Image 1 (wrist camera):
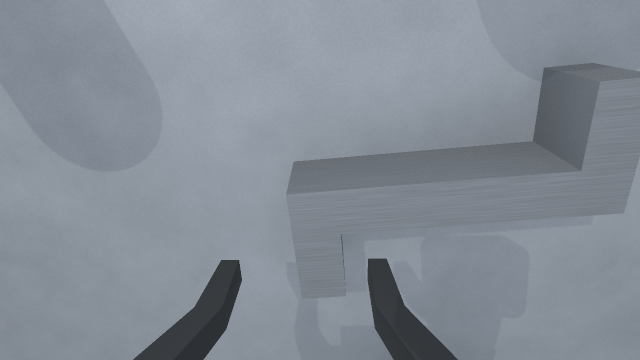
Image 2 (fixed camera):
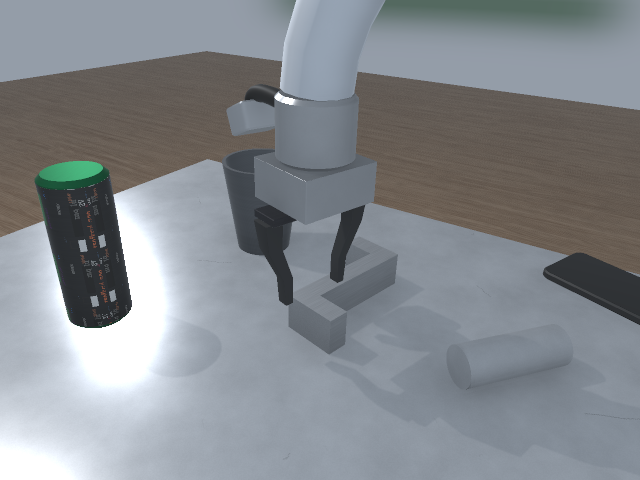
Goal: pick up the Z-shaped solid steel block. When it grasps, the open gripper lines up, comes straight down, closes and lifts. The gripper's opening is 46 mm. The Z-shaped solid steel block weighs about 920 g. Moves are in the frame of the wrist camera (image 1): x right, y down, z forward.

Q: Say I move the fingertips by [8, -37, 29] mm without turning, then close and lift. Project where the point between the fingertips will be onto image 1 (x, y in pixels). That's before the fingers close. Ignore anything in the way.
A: [324, 170]

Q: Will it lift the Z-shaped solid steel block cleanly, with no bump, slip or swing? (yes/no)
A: no

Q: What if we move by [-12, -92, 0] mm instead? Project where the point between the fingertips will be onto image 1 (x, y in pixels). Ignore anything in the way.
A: [271, 16]

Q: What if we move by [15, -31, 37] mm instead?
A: [338, 183]

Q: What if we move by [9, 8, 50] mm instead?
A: [325, 261]

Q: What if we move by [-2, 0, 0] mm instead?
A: [298, 268]

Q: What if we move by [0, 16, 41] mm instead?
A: [307, 282]

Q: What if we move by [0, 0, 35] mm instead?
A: [307, 251]
